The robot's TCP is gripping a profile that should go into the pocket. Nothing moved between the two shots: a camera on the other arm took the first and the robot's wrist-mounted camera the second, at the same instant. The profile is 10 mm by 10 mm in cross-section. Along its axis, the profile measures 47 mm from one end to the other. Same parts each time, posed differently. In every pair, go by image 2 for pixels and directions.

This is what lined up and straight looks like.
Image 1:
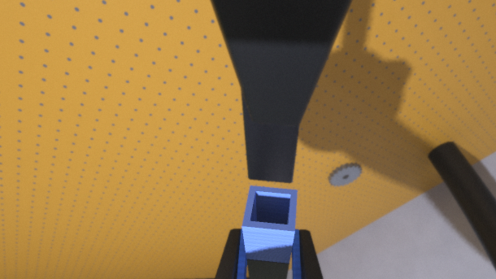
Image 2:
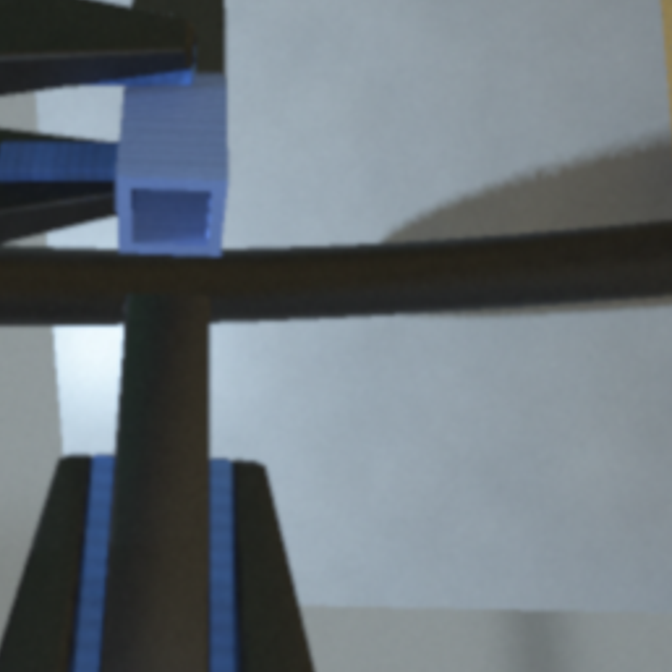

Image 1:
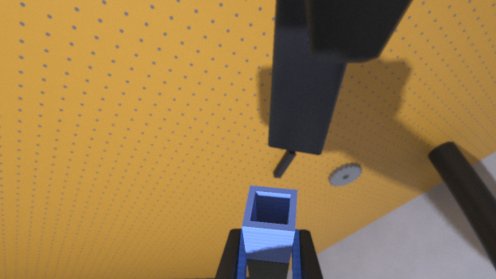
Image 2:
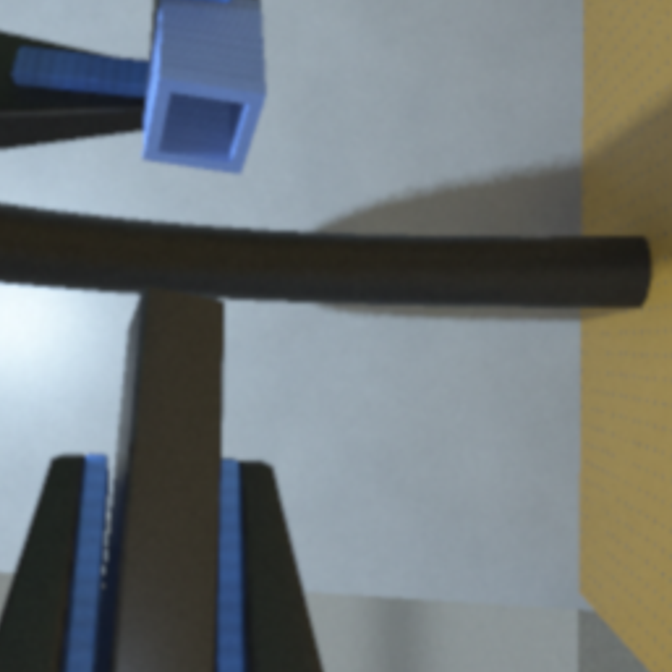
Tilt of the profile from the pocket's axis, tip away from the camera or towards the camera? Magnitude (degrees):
towards, 2°
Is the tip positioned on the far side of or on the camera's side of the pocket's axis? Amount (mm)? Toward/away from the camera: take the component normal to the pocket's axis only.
far side, 4 mm
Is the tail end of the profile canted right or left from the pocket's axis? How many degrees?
left, 1°
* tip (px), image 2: (175, 317)
